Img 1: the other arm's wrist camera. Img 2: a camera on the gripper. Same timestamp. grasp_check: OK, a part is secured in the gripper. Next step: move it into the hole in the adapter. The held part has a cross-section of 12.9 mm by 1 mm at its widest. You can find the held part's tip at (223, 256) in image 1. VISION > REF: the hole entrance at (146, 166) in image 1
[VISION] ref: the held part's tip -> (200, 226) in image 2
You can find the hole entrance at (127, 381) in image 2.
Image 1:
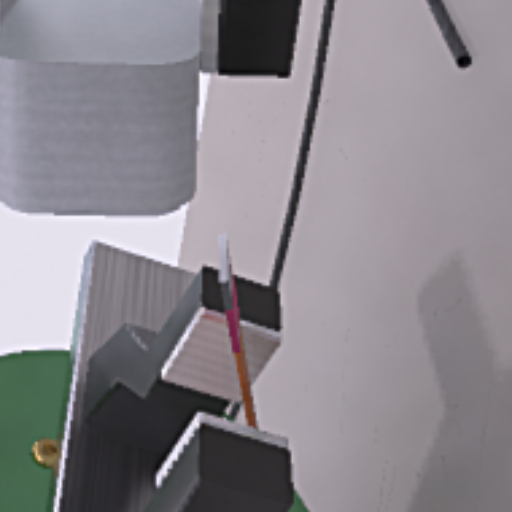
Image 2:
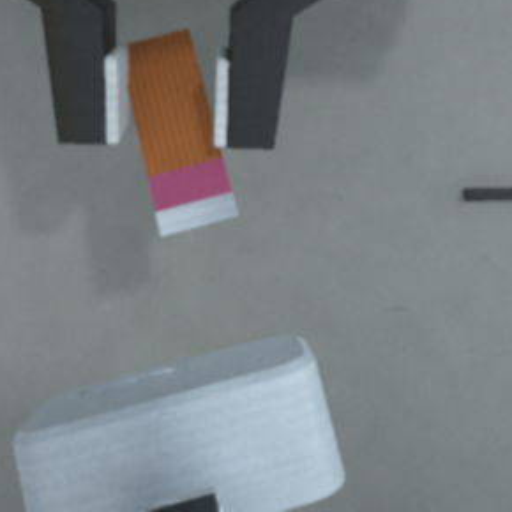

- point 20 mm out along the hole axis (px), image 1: (144, 329)
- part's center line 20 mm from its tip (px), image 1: (246, 392)
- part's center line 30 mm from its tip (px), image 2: (159, 59)
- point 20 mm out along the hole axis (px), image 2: (96, 243)
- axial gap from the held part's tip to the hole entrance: 18.4 mm
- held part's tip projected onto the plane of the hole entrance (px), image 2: (228, 341)
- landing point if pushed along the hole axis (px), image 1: (228, 120)
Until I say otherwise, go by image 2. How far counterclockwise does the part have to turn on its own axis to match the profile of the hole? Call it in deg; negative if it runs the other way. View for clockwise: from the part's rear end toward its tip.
0
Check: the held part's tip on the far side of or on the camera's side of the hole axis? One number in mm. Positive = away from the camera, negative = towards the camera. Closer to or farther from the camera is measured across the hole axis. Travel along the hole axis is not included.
7.4
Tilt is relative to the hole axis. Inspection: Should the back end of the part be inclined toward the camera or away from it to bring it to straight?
The back end should be inclined 11° toward the camera.
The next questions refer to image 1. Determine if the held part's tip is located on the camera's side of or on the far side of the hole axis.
far side
